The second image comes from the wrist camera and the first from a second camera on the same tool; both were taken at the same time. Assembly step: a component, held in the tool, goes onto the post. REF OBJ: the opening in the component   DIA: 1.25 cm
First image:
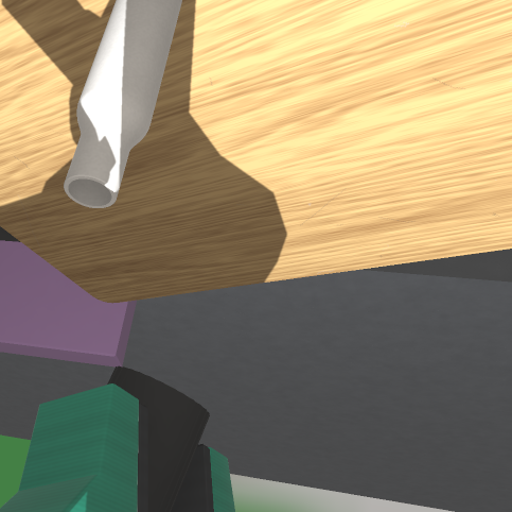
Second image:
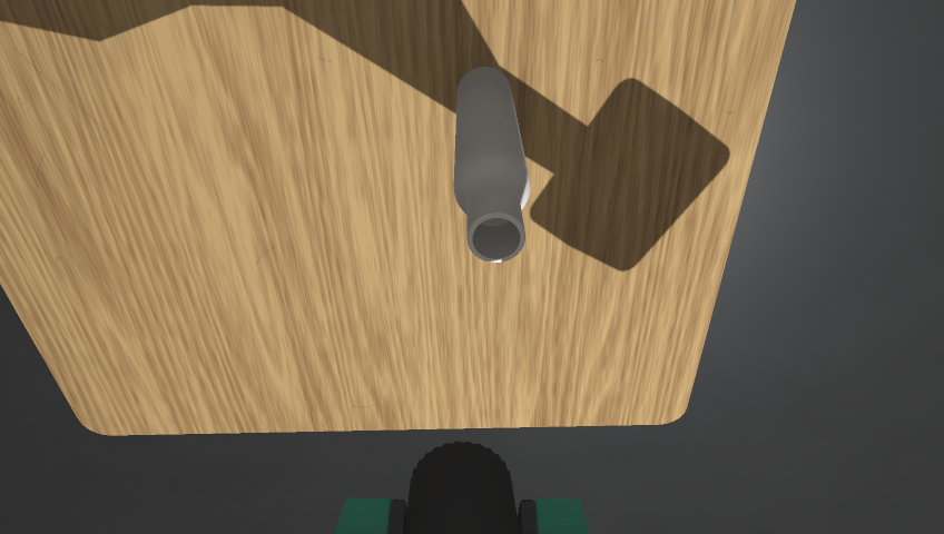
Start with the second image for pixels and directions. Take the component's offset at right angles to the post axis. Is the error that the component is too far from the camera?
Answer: Yes
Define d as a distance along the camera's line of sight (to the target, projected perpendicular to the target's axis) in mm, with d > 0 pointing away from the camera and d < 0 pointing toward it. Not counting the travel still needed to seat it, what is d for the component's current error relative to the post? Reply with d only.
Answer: 23.0
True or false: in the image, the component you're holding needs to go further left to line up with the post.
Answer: False
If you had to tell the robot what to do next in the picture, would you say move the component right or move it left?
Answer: I'd say move it right.
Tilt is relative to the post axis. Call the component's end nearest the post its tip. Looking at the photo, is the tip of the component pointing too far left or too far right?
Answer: It's pointing too far left.
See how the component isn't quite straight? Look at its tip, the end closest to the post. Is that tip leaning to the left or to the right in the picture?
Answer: Left
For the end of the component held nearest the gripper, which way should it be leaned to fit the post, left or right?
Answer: left
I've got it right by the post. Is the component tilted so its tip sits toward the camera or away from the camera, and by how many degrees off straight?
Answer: Tip away from the camera, 17°
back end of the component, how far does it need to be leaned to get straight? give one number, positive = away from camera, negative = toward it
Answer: +17°
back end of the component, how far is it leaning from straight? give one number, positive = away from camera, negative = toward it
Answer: -17°
